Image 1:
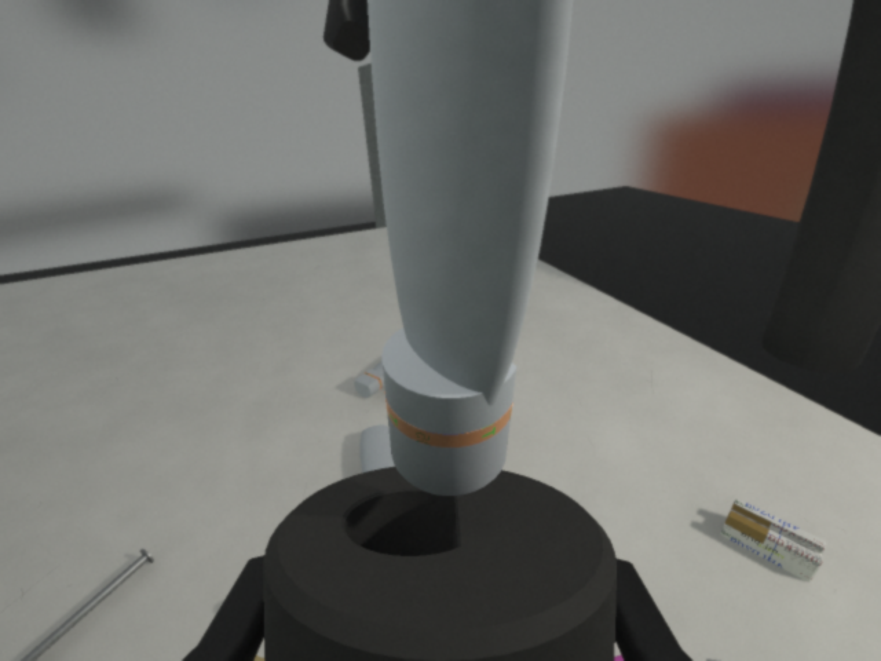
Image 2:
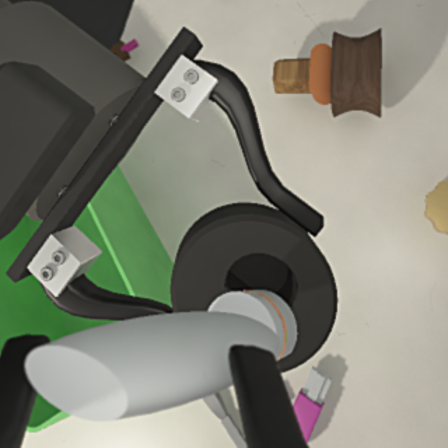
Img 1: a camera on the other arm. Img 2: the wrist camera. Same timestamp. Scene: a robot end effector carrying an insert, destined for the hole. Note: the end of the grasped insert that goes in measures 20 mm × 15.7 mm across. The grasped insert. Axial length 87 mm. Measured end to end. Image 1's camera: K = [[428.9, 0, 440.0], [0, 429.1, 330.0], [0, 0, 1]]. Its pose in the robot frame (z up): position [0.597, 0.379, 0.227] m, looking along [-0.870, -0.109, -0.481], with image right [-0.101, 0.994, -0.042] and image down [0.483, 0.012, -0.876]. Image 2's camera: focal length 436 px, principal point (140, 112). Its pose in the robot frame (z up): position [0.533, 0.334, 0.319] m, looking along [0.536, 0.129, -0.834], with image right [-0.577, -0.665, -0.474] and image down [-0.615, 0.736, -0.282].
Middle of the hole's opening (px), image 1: (413, 515)
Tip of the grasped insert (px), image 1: (448, 448)
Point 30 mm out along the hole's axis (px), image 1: (414, 334)
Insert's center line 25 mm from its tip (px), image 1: (450, 327)
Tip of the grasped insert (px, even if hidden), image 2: (264, 325)
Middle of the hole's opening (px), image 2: (260, 288)
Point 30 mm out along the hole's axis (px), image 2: (273, 337)
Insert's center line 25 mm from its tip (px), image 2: (232, 334)
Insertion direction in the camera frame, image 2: [0.17, -0.02, 0.99]
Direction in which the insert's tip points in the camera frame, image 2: [0.54, 0.29, 0.79]
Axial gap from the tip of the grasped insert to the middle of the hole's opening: 10.0 mm
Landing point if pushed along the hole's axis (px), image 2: (260, 309)
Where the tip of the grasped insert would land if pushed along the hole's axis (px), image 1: (448, 504)
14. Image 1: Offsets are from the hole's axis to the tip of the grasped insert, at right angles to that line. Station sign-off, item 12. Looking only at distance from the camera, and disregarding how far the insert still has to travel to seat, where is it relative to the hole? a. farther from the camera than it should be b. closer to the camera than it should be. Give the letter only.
a
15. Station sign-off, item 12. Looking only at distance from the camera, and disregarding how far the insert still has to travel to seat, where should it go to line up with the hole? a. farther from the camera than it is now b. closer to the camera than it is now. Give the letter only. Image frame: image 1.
b
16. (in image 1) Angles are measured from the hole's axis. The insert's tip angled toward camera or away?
away
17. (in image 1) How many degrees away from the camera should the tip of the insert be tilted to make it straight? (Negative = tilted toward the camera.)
-31°
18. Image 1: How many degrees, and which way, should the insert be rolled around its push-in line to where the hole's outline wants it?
35° clockwise.
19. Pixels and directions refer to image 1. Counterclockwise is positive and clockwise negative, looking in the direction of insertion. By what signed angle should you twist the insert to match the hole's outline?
-35°
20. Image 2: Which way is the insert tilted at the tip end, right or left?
Right
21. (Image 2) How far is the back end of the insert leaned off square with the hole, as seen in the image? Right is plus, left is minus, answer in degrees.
-19°
